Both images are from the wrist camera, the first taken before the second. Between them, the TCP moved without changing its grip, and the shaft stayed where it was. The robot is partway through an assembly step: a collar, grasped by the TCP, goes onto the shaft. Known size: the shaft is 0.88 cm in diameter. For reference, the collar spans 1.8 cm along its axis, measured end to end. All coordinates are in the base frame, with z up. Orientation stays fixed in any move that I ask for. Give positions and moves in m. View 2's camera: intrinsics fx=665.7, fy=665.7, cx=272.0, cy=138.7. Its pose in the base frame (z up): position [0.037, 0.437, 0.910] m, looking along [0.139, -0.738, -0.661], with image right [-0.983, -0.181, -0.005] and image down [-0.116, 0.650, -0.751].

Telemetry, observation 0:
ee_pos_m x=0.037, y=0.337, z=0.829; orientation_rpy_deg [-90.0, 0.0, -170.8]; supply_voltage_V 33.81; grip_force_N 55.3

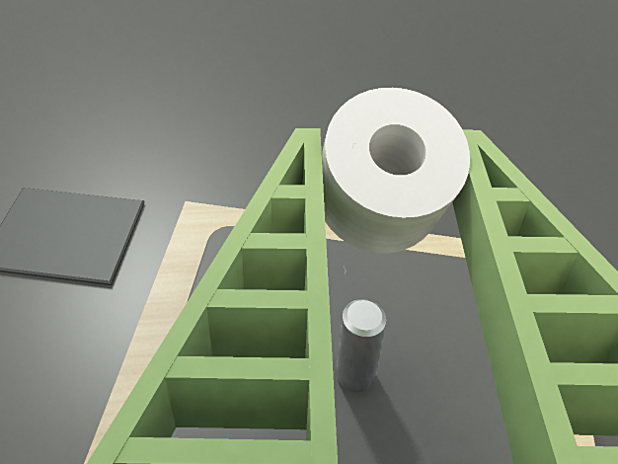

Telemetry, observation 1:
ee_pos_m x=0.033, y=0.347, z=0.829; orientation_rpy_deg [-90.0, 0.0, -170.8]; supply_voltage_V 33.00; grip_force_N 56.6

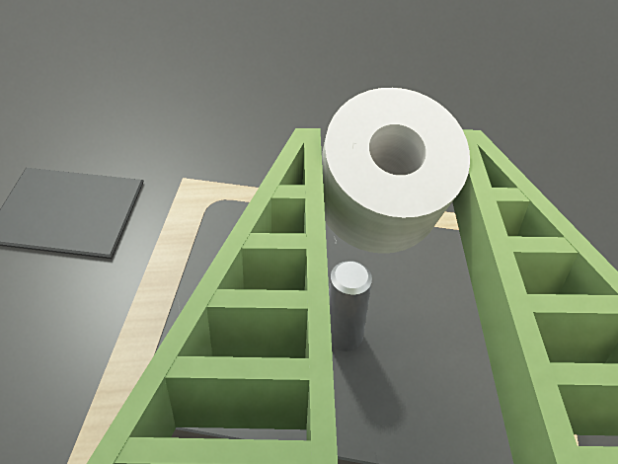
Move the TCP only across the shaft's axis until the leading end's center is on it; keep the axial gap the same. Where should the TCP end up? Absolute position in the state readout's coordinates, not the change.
x=0.036, y=0.348, z=0.829
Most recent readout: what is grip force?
56.6 N
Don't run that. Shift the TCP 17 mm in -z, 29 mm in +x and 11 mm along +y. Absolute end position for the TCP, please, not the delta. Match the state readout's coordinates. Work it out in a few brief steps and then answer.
Now at x=0.033, y=0.347, z=0.829
Move by x=0.029, y=0.011, z=-0.017
x: 0.033 + 0.029 = 0.062
y: 0.347 + 0.011 = 0.358
z: 0.829 - 0.017 = 0.812
So: x=0.062, y=0.358, z=0.812
